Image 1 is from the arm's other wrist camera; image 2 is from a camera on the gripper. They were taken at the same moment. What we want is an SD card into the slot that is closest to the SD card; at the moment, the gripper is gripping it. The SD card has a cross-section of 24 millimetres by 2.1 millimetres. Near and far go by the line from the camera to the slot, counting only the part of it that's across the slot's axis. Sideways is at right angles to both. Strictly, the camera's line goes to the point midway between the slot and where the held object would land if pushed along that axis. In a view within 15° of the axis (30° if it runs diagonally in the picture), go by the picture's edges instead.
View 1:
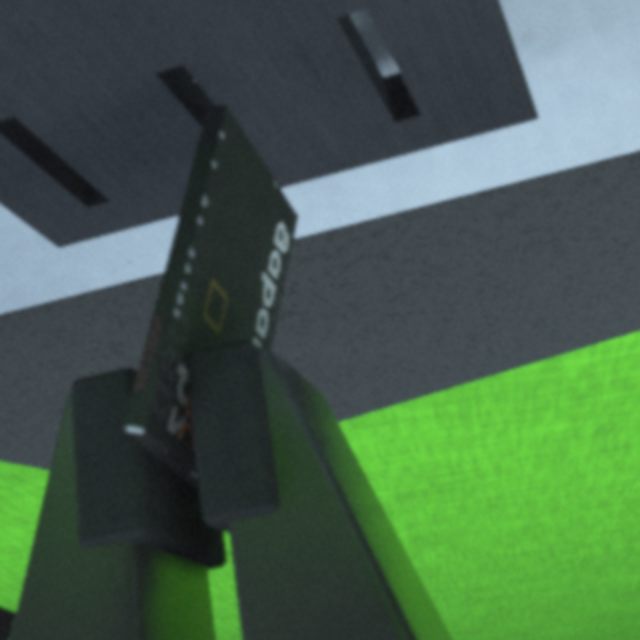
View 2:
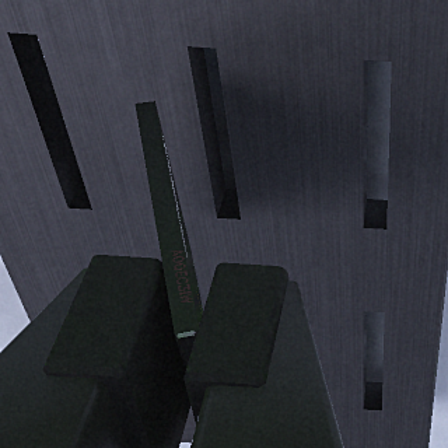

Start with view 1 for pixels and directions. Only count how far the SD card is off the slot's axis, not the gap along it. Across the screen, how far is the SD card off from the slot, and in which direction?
4.2 mm to the right

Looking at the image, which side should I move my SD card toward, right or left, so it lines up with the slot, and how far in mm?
Left, 4.2 mm

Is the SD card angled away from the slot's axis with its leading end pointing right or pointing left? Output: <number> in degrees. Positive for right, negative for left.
20

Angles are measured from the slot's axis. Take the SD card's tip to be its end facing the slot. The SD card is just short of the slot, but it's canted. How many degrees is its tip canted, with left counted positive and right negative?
-20°

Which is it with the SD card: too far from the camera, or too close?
Too close to the camera, 2.5 mm.
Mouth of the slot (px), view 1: (211, 119)
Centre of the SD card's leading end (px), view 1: (256, 162)
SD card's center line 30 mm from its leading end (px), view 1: (189, 451)
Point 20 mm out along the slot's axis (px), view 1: (235, 291)
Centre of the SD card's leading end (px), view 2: (165, 183)
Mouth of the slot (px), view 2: (216, 141)
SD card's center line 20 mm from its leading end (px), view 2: (190, 312)
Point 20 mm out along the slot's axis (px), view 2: (179, 249)
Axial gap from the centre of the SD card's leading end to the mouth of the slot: 0.73 cm
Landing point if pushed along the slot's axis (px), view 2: (179, 147)
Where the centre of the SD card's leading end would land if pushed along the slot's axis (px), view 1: (246, 103)
